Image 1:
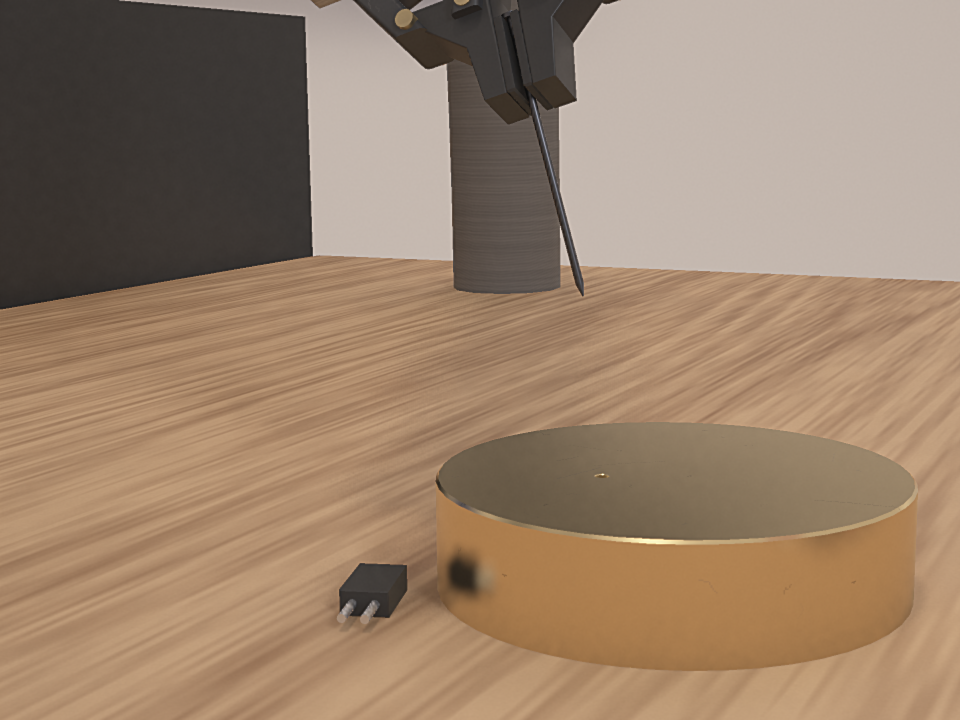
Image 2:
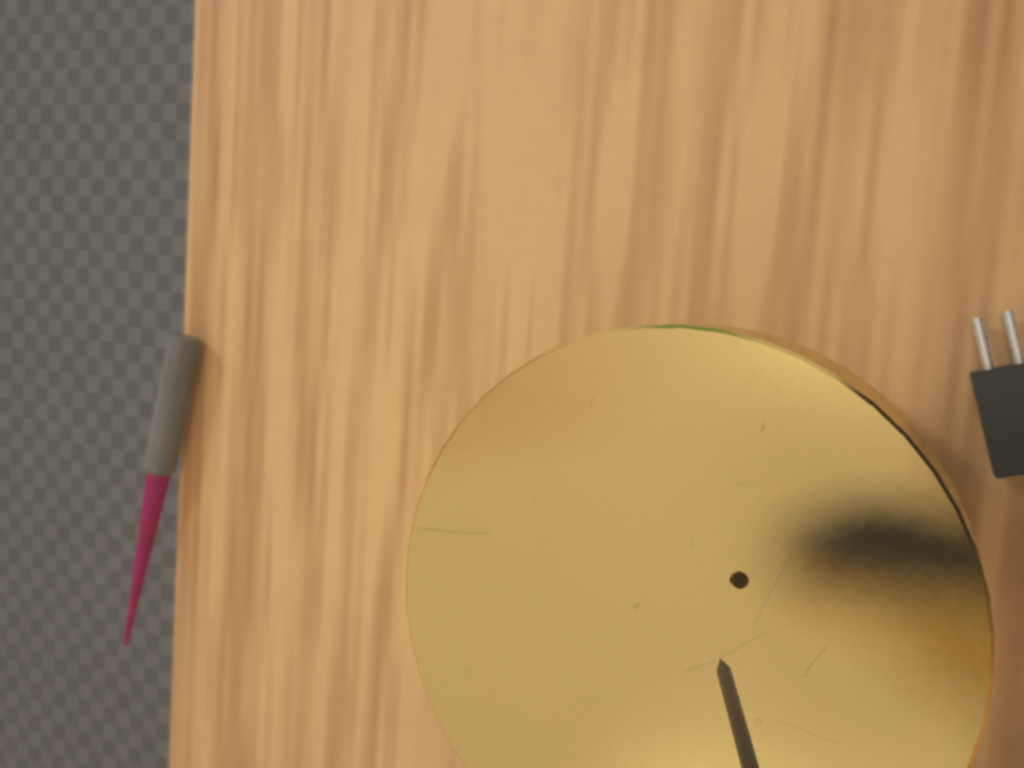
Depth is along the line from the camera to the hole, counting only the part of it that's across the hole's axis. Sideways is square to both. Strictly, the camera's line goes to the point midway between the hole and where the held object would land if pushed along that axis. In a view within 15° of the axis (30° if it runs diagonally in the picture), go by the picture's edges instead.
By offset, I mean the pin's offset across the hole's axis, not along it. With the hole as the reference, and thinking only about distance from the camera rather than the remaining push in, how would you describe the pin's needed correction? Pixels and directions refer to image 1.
Closer to the camera
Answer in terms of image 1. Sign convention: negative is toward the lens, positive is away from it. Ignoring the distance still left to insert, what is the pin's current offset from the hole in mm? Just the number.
1
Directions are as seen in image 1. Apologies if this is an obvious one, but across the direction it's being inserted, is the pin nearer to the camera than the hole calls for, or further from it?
further
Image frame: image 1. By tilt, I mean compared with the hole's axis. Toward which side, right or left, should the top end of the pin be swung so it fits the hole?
right
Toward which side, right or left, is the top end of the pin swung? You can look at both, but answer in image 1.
left
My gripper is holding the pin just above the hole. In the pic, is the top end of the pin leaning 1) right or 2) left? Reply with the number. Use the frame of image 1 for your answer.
2
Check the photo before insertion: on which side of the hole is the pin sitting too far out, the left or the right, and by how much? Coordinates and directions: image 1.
The left, 4 mm
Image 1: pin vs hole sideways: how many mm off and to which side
4 mm, left
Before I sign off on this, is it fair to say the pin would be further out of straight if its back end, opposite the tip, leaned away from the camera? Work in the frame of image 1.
Yes
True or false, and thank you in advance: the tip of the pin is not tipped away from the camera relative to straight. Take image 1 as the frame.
True
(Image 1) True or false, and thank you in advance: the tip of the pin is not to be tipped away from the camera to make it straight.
False
